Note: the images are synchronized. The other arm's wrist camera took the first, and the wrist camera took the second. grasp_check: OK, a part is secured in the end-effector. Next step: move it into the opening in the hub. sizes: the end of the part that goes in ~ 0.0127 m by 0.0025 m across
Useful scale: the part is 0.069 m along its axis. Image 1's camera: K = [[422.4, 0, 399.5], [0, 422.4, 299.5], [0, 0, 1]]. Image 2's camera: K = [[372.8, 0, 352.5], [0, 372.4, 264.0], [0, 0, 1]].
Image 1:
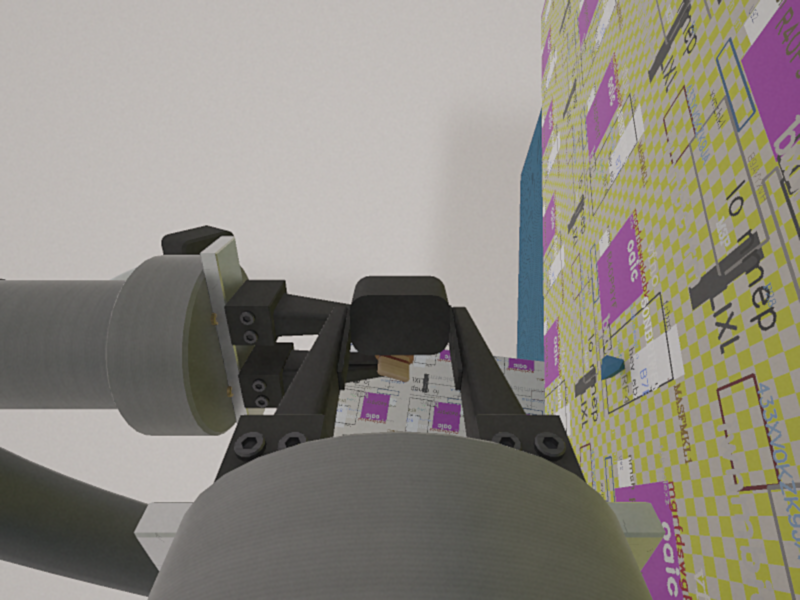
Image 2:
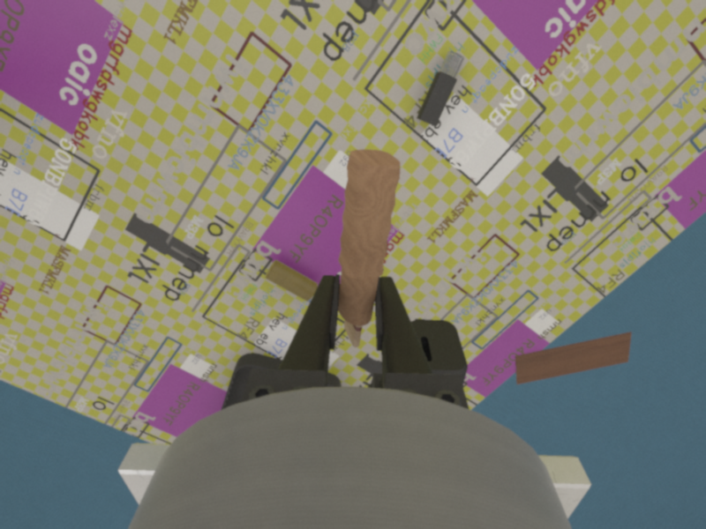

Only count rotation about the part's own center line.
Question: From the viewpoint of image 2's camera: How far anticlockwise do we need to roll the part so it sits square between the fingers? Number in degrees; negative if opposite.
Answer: -21
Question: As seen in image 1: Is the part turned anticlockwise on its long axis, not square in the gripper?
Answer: no
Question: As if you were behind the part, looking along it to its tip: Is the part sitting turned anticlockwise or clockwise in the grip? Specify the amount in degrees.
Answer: anticlockwise, 21°
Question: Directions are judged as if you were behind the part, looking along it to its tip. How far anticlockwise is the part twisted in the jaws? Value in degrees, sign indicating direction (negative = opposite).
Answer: 21
